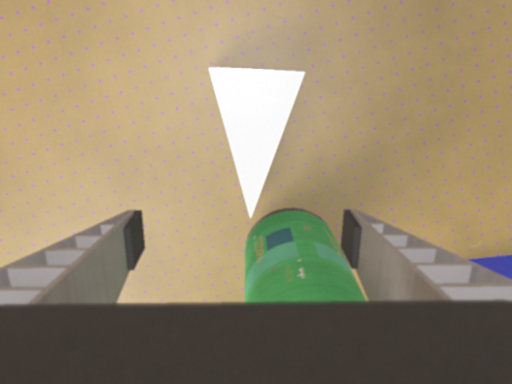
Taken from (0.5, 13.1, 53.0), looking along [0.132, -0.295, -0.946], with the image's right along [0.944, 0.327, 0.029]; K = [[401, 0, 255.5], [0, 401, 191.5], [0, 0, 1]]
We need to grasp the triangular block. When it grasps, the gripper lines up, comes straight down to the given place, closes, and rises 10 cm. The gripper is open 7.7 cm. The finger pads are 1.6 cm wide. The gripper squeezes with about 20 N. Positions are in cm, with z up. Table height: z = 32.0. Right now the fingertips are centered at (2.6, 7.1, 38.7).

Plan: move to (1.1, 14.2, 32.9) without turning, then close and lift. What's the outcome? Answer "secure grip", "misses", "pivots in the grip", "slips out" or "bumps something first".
misses

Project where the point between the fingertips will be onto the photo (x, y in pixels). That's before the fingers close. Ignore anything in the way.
(263, 36)

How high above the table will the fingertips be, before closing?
0.9 cm

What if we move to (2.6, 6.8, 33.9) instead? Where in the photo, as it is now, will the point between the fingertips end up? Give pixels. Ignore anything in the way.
(241, 194)

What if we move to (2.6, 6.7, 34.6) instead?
(241, 200)
